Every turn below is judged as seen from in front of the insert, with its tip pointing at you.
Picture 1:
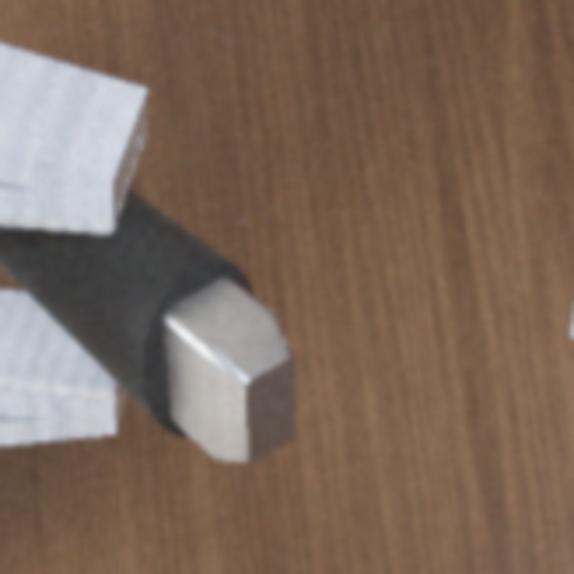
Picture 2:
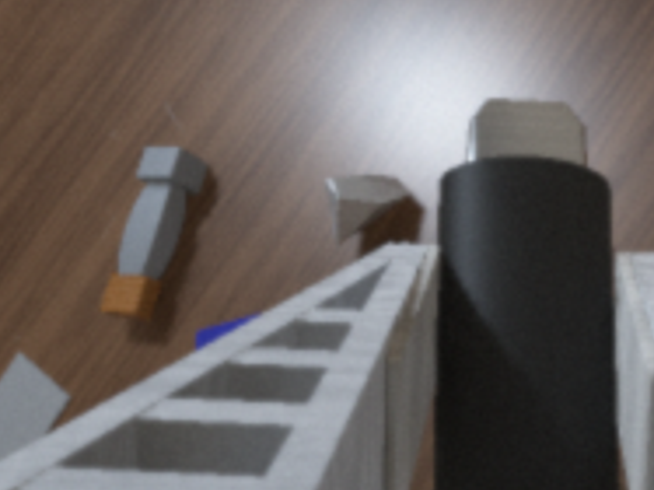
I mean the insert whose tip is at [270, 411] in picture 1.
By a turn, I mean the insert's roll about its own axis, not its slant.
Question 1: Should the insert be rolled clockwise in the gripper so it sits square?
Yes
